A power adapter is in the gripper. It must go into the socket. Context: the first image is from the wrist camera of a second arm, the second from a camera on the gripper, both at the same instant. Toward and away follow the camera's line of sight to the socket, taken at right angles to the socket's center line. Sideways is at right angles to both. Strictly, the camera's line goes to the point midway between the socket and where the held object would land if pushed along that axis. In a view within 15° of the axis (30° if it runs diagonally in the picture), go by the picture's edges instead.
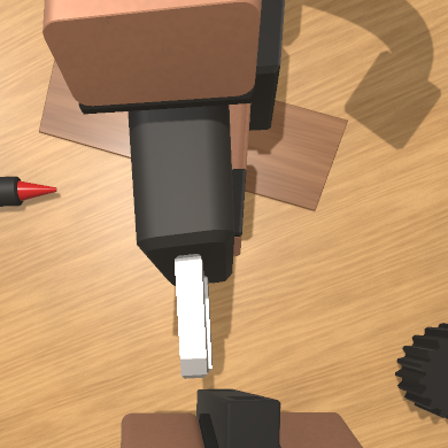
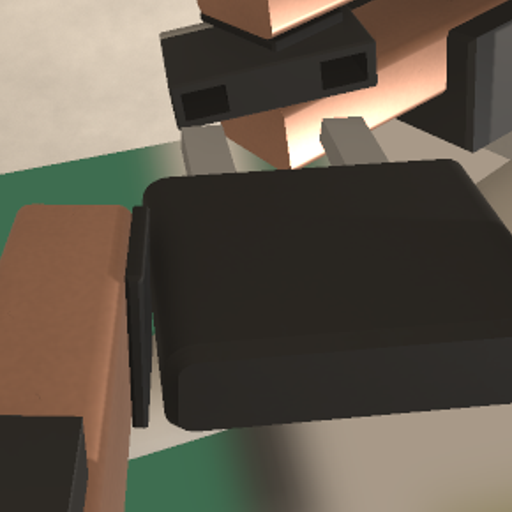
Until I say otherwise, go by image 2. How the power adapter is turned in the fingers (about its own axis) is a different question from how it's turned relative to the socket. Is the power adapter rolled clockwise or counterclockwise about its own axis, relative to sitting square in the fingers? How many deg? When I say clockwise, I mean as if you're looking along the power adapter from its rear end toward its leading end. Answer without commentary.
clockwise, 0.4°
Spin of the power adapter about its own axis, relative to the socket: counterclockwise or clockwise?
clockwise
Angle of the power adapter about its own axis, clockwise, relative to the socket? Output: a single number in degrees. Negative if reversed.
+11.5
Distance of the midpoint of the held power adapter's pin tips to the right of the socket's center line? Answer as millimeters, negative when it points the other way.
-3.1
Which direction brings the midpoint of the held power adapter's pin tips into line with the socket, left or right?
right
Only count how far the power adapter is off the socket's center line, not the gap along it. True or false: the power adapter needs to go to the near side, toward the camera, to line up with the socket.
True
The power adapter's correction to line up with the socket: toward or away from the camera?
Toward
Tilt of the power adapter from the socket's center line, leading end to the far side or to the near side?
near side
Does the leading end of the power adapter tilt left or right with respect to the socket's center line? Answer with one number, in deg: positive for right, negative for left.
-0.1
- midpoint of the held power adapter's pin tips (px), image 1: [199, 373]
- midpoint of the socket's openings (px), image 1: [231, 393]
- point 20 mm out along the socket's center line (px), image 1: [233, 280]
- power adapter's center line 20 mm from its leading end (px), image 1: [193, 262]
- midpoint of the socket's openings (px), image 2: [274, 87]
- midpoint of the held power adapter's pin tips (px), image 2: [270, 130]
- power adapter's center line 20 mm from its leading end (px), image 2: [302, 209]
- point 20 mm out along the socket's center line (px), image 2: [303, 151]
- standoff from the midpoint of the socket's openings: 3.5 mm
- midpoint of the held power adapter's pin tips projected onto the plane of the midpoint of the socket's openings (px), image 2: [266, 120]
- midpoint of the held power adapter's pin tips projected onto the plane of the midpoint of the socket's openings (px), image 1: [199, 393]
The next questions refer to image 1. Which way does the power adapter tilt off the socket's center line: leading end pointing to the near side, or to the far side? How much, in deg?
far side, 1.6°
